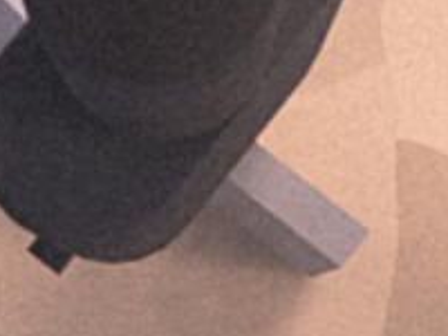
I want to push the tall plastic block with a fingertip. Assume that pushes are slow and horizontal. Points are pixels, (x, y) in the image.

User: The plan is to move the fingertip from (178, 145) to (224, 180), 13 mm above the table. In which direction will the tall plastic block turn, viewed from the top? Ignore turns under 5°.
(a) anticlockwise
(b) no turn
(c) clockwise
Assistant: b
